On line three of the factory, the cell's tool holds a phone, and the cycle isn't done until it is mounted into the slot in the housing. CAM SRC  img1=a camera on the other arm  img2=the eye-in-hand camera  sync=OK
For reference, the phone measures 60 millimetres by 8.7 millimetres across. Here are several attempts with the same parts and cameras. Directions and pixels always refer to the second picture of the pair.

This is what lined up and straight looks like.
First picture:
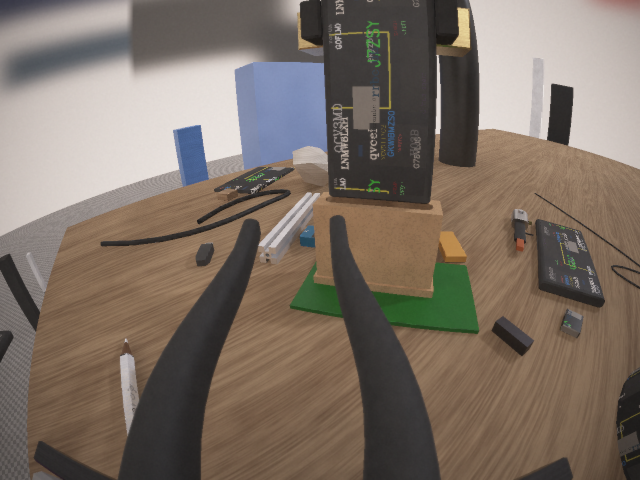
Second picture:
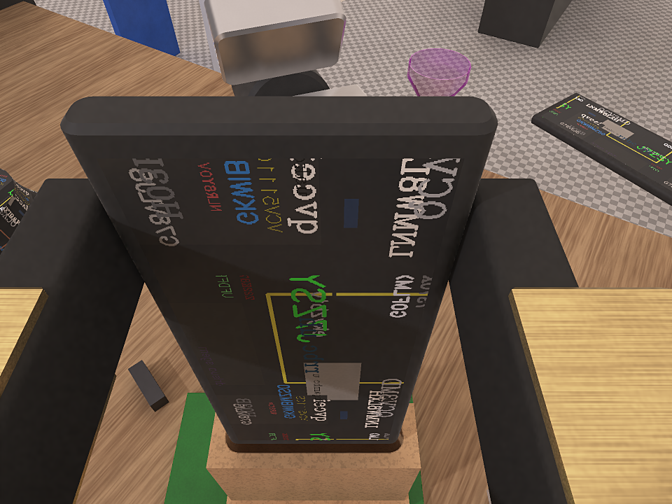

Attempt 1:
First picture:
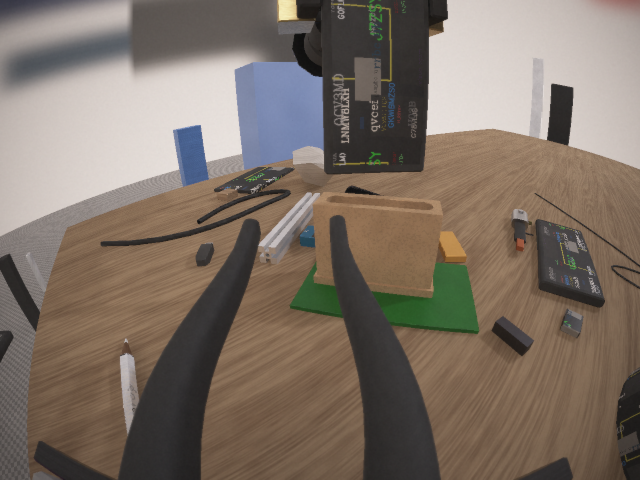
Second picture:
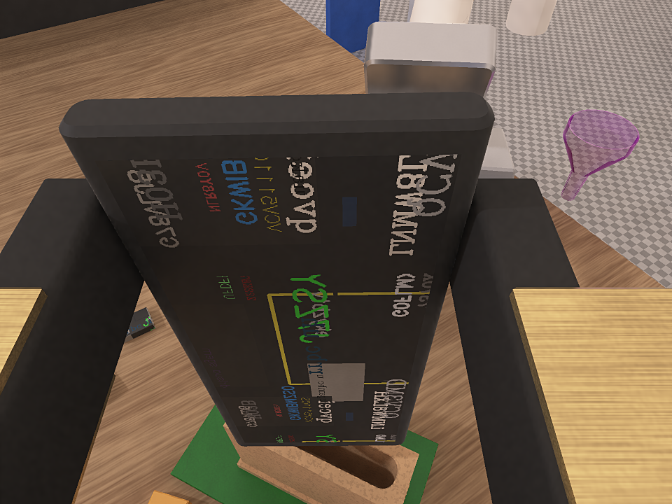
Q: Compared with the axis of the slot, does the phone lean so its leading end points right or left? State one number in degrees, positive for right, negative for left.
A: 1
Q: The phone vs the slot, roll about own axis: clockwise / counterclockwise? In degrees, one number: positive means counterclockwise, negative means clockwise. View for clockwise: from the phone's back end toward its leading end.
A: 25
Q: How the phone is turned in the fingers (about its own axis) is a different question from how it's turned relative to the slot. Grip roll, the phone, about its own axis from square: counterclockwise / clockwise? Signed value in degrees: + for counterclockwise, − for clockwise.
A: 0
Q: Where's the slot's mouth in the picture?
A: (319, 439)
